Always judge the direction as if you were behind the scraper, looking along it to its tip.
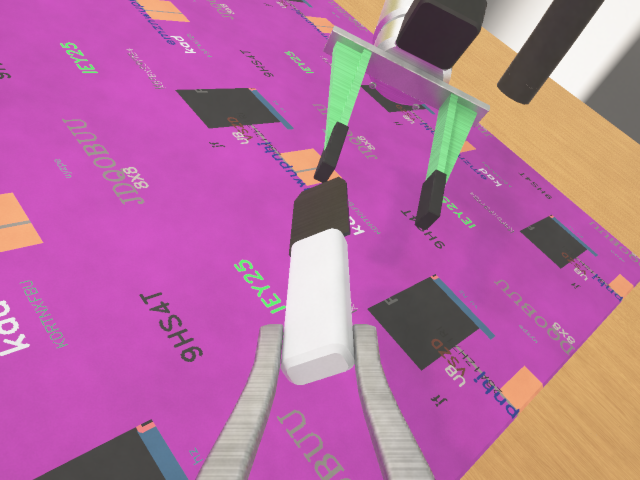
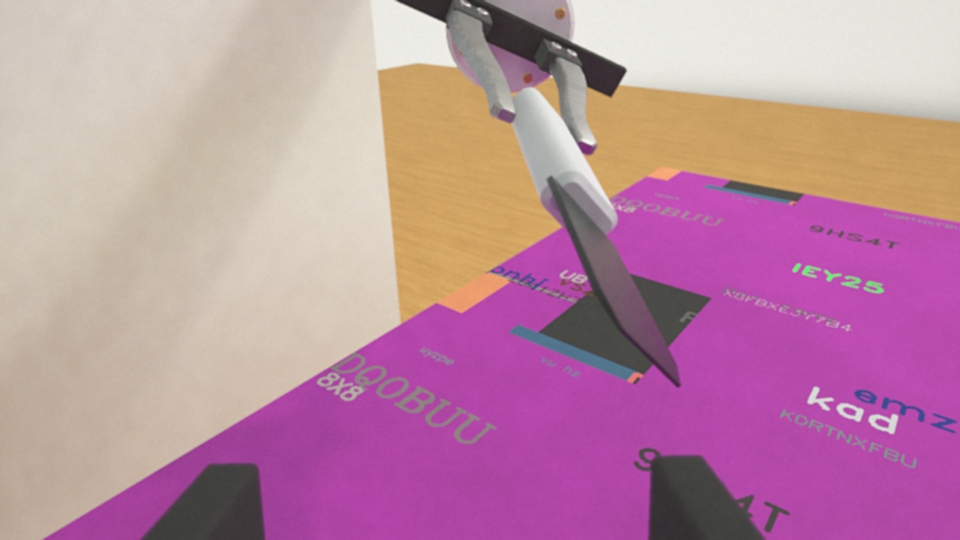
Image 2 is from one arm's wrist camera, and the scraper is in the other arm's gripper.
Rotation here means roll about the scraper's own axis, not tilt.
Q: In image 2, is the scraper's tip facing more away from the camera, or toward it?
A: Toward

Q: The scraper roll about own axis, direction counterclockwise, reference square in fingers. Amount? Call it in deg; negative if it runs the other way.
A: 25
